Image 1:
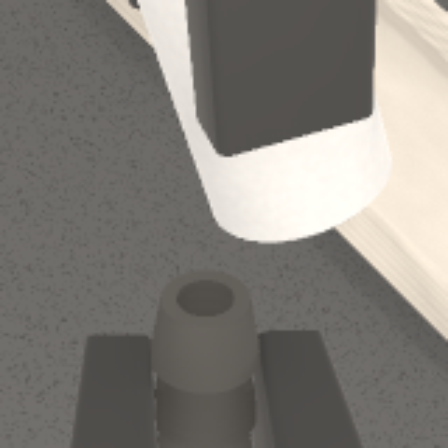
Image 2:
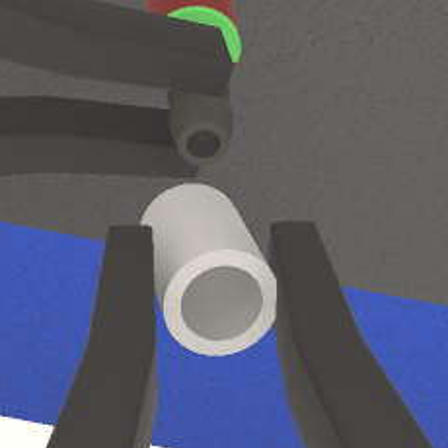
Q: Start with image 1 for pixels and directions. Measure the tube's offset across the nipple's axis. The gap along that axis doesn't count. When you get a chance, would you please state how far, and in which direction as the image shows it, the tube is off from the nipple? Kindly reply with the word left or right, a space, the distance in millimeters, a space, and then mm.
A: right 7.9 mm
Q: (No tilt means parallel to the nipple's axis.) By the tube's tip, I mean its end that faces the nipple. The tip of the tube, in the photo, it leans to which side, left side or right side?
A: right
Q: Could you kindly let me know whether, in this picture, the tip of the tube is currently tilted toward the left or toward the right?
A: The tip is tilted toward the right.
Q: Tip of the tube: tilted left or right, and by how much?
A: Right by 17°
